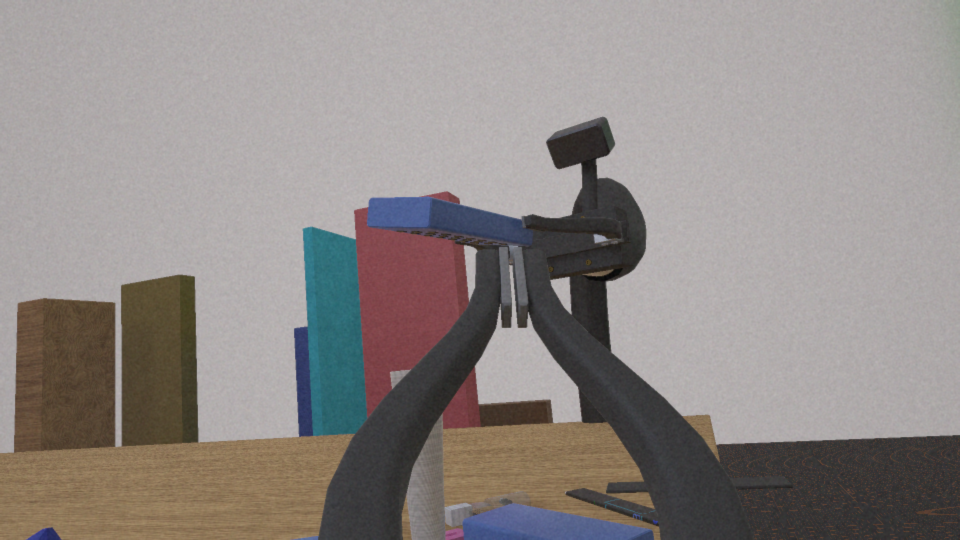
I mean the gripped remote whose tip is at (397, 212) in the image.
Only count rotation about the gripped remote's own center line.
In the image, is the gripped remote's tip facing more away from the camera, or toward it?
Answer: Toward

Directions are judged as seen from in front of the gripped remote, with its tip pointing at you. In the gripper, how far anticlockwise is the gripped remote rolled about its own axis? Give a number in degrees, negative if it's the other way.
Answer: -13

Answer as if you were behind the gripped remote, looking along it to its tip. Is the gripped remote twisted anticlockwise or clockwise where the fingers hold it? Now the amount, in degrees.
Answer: 13° anticlockwise
